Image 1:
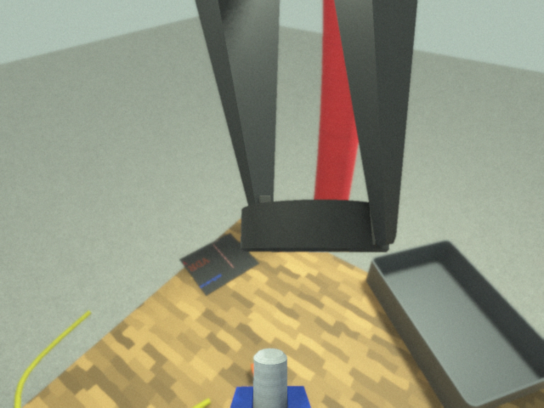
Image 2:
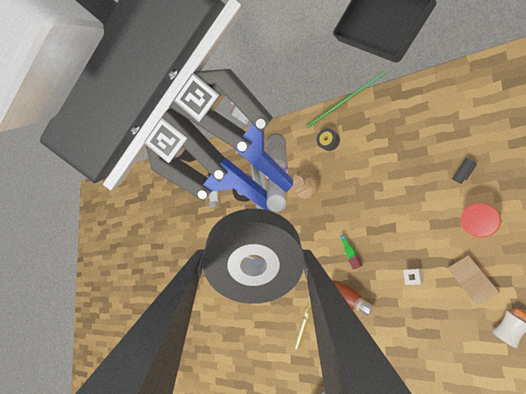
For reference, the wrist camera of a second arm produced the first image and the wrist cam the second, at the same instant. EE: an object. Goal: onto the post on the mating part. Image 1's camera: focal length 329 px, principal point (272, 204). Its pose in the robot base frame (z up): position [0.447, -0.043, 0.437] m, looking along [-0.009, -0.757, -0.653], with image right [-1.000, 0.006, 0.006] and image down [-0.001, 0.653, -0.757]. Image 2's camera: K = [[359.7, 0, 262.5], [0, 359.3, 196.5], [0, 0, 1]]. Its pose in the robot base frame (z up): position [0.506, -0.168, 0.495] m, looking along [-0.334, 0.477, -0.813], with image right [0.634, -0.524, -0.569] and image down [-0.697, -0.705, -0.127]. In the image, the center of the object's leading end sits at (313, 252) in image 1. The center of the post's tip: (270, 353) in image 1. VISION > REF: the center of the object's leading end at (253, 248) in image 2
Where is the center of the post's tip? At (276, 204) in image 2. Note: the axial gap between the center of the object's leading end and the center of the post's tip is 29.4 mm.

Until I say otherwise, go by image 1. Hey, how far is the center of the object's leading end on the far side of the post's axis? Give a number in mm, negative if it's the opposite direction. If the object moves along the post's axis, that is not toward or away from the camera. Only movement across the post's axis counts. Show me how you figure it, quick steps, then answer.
Image 1: leading end at (313, 252), post at (270, 353)
Image 2: leading end at (253, 248), post at (276, 204)
Let g be the gap along the axis, d the offset away from image 1's camera, and s the offset to the right in image 1
s ≈ 12.5 mm
In image 1 it looks 26.7 mm out along the axis: 0.94 g + 0.35 d - 0.02 s = 26.7
In image 2 it looks -10.1 mm across the axis (right is positive): 0.72 d - 0.7 s = -10.1
Solving: g = 29.4 mm, d = -1.9 mm
Answer: -1.9
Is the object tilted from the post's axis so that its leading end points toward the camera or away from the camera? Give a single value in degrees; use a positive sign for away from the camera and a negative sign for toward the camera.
-5
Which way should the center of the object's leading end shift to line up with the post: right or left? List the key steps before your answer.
Leading end at (313, 252), post at (270, 353)
Gap along the axis ≈ 29.4 mm
Pushed straight on, it lands at (314, 356)
Its miss has a component of 43.6 px right
Scale that way ≈ 3.48 px/mm
Offset = 43.6 / 3.48 = 12.5 mm
Answer: Left
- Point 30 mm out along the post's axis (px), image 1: (270, 249)
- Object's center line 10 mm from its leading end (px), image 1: (312, 217)
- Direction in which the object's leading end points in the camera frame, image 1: [-0.01, 0.99, -0.15]
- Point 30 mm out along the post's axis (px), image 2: (276, 234)
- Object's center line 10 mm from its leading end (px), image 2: (253, 262)
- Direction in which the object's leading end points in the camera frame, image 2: [-0.03, -0.46, 0.89]
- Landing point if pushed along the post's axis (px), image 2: (256, 218)
